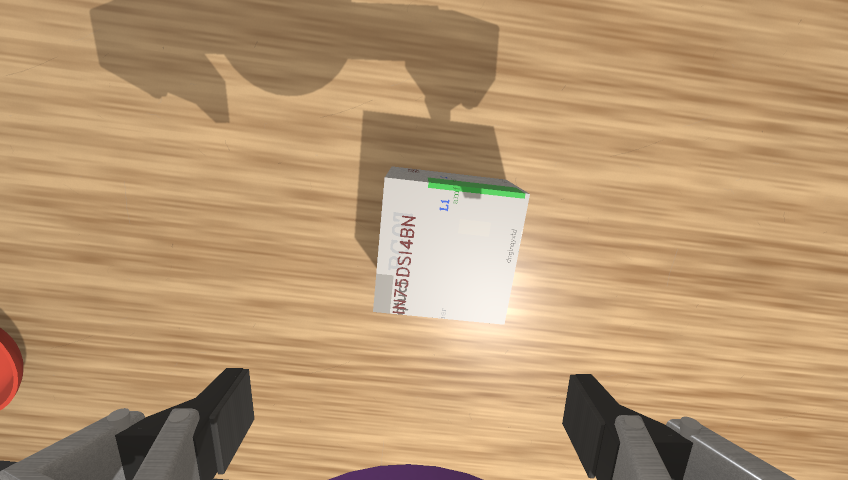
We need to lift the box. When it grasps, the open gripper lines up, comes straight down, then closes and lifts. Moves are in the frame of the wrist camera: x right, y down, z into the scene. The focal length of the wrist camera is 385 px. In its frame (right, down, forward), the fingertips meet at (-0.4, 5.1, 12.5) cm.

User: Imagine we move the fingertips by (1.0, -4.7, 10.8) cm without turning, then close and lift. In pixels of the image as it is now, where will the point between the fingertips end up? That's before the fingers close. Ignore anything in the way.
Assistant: (433, 246)

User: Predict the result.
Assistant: It's held firmly, and lifts cleanly.

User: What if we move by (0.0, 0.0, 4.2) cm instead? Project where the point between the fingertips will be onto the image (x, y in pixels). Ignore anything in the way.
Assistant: (413, 357)

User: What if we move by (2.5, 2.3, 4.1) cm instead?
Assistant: (471, 411)

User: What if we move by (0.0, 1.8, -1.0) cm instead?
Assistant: (409, 470)

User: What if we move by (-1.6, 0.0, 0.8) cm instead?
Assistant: (366, 386)
